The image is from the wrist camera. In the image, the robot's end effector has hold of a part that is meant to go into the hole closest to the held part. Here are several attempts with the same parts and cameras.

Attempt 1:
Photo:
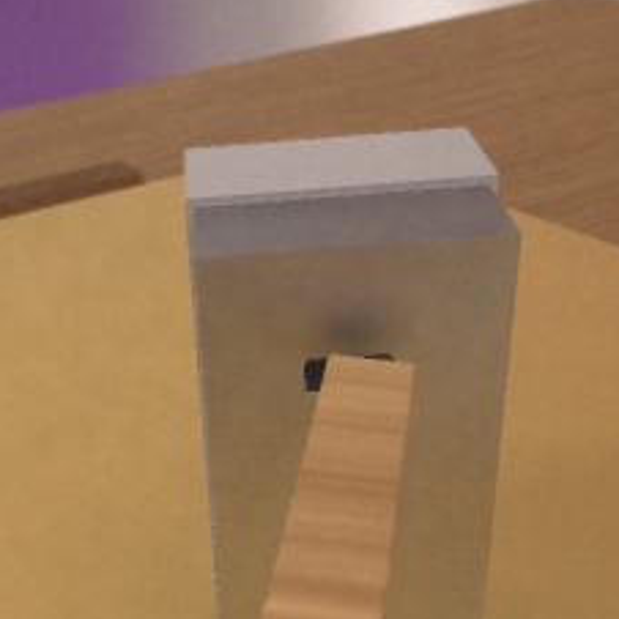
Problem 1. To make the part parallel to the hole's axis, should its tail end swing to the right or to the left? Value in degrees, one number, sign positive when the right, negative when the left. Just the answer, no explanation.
11
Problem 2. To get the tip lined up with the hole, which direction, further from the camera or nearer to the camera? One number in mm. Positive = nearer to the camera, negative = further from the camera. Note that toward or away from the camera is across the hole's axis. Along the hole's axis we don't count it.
-2
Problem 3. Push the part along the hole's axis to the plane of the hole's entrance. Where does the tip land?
(365, 353)

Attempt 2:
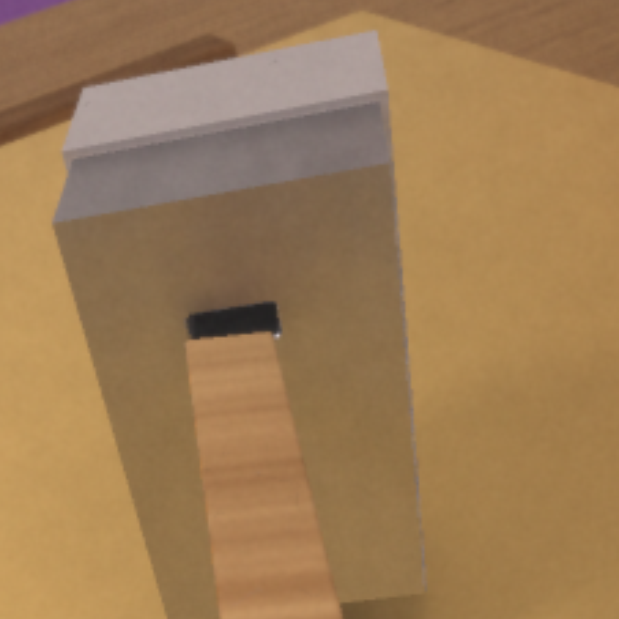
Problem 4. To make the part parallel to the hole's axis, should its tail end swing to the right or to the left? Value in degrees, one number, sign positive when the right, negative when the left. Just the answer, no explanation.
-7
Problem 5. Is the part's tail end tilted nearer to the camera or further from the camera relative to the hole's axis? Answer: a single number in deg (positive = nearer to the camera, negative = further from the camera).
2
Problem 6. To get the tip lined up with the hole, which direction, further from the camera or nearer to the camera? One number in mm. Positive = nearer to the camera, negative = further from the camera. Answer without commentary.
2
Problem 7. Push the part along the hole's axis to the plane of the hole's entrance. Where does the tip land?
(230, 336)

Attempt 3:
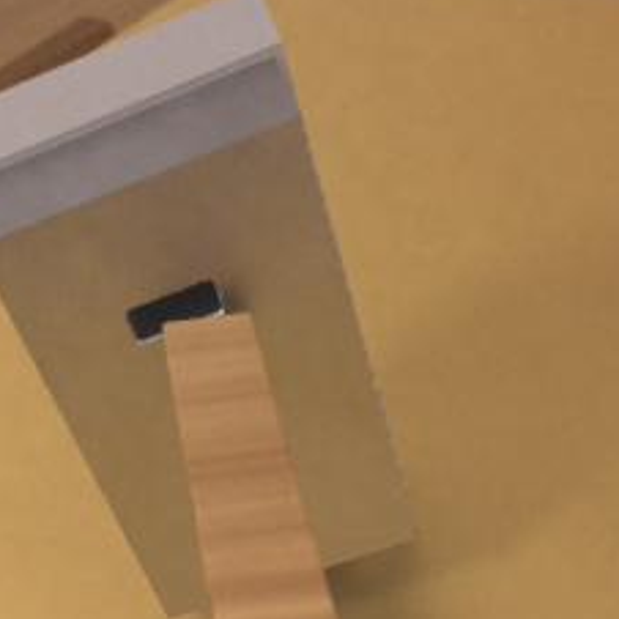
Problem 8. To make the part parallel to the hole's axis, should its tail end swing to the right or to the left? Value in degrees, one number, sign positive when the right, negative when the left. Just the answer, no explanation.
-1
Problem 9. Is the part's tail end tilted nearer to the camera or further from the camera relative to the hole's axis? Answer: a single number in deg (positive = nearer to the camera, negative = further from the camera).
0
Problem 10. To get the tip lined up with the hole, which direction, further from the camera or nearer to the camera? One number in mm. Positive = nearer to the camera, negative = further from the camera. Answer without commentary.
2
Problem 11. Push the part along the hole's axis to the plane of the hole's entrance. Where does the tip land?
(205, 319)

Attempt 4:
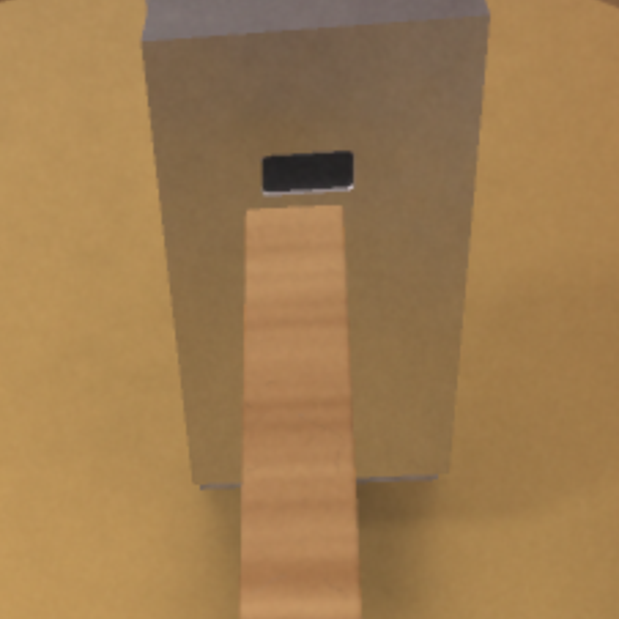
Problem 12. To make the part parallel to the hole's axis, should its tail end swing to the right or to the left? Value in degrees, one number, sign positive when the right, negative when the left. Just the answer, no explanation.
0
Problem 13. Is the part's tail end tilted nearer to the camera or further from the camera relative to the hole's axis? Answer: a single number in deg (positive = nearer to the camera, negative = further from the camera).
-12
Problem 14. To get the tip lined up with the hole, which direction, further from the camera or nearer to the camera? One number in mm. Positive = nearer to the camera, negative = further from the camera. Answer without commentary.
-4
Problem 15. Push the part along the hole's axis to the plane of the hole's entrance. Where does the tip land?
(293, 148)

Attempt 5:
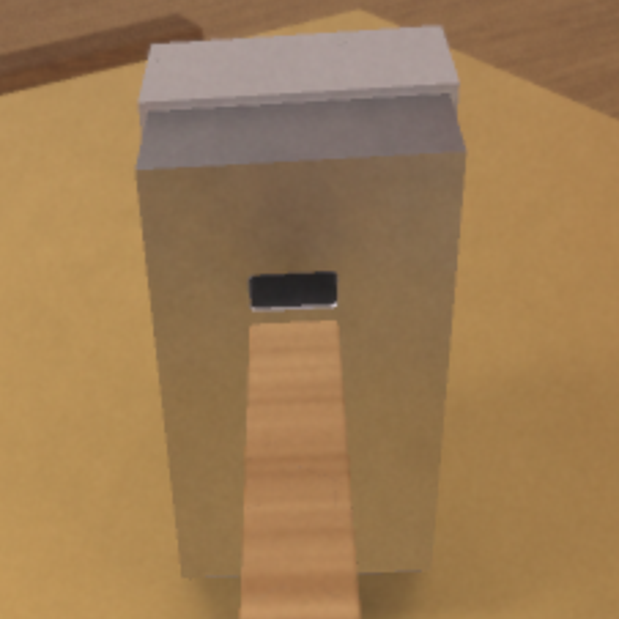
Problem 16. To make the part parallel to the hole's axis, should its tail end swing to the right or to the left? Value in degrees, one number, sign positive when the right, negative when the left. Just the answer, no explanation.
0
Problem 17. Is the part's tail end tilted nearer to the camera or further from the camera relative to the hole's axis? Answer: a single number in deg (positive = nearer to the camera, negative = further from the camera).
0
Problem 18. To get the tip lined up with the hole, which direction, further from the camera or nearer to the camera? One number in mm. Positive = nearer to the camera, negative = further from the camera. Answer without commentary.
0
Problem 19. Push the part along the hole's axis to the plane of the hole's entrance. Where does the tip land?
(293, 291)

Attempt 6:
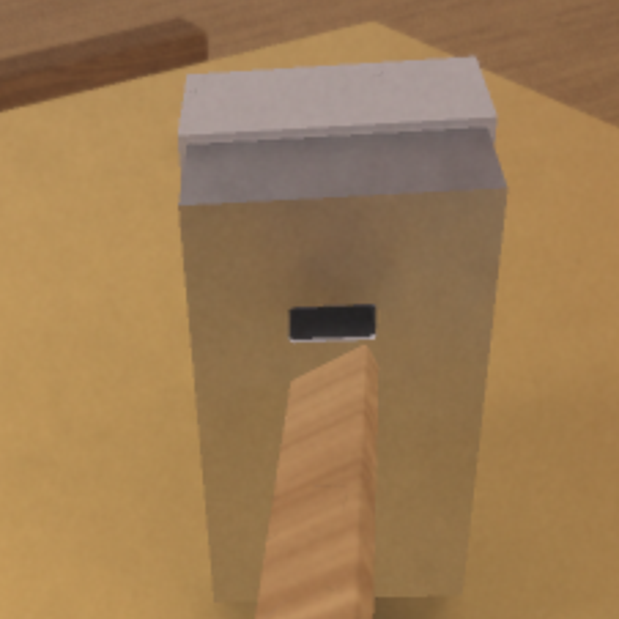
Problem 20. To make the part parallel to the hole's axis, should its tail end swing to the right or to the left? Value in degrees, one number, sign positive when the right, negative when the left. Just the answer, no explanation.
4
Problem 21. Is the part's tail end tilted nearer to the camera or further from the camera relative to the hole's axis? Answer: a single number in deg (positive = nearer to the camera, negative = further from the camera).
6
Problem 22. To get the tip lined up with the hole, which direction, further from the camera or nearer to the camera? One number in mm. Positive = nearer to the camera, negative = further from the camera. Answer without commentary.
2
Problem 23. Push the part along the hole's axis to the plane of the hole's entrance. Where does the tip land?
(331, 334)

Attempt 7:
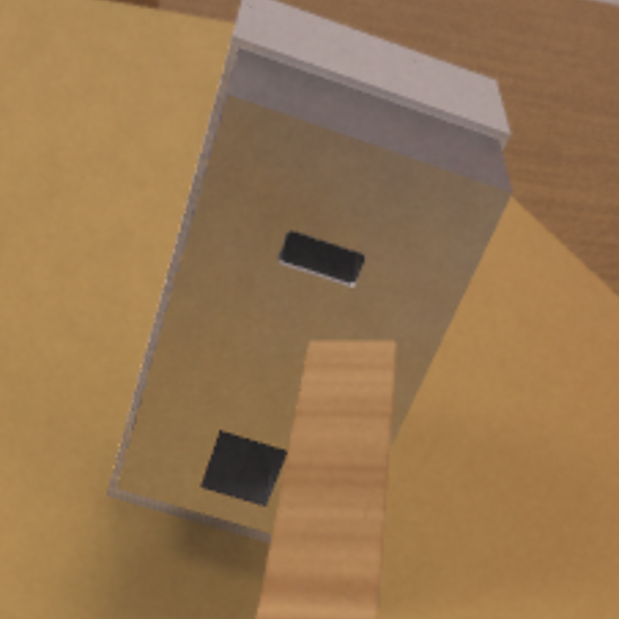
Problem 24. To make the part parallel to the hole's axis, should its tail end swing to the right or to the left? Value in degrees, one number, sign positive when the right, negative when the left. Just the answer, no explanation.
3
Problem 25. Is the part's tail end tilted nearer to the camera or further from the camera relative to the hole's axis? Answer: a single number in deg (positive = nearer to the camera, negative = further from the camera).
1
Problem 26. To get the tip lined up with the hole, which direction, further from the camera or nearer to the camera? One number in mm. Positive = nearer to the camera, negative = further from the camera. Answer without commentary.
0
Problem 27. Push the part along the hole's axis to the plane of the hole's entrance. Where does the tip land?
(352, 261)

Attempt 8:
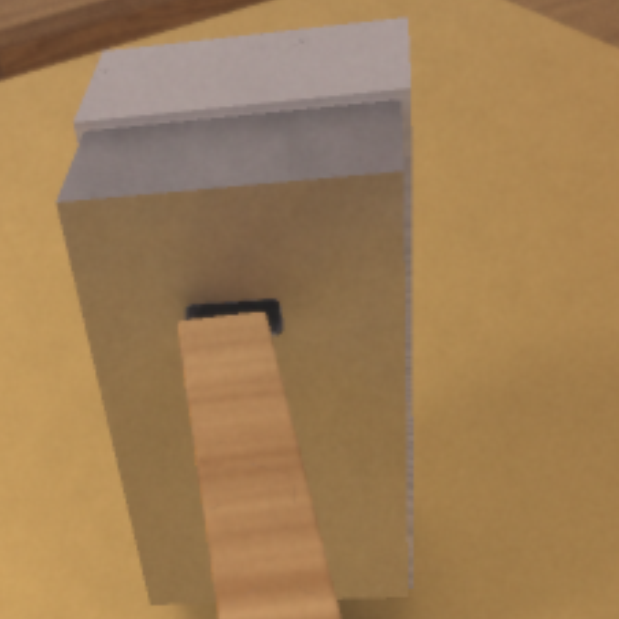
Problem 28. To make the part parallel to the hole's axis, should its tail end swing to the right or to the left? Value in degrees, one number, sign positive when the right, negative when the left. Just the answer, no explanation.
-10
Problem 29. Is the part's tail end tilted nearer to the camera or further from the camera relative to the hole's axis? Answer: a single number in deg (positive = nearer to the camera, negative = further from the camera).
3
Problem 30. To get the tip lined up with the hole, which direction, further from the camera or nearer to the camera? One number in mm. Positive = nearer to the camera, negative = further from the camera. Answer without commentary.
0
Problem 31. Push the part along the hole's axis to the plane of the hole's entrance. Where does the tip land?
(223, 321)
